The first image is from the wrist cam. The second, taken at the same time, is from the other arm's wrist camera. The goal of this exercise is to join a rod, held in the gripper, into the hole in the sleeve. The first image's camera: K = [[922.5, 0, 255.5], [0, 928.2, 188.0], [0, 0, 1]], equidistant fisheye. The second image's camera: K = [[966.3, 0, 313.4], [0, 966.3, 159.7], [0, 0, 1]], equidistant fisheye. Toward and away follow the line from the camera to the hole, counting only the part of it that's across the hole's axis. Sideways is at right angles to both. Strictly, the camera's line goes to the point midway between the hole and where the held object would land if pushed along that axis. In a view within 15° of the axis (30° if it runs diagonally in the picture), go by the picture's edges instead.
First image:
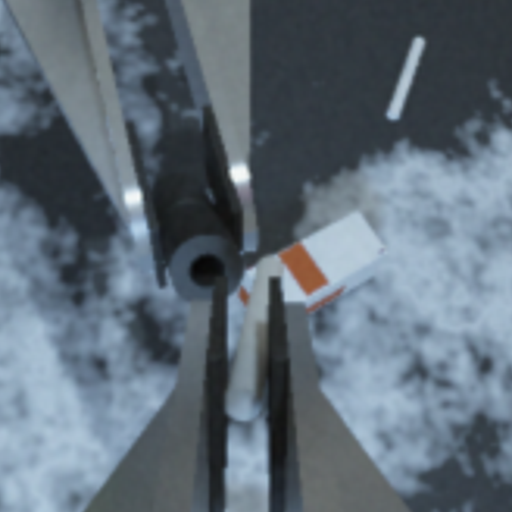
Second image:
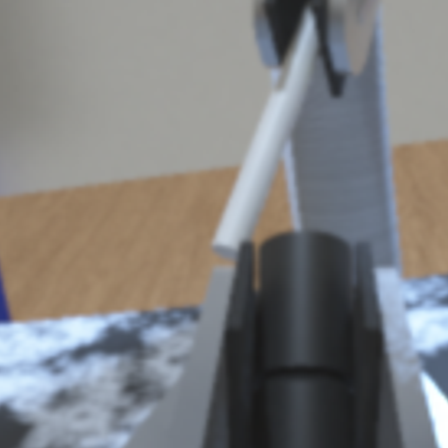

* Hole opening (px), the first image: (207, 270)
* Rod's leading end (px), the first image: (270, 269)
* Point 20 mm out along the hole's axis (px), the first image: (227, 318)
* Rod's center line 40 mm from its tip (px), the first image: (248, 377)
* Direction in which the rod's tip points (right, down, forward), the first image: [0.09, -0.28, 0.96]
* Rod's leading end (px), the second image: (227, 252)
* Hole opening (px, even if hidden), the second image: (304, 252)
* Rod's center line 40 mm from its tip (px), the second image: (311, 34)
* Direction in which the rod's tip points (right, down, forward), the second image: [-0.29, 0.83, -0.47]
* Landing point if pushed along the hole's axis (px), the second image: (227, 258)
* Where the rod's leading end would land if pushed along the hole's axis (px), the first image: (269, 267)
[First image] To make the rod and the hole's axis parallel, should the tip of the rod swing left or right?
Left
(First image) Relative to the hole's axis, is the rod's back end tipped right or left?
Left
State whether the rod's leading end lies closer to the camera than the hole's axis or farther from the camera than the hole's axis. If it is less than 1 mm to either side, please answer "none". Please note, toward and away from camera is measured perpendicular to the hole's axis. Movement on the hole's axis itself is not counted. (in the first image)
Farther
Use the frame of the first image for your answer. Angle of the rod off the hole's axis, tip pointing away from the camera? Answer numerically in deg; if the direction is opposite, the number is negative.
7.6
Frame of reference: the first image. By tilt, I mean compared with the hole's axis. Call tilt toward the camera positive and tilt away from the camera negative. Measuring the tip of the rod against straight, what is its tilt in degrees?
-7.6°
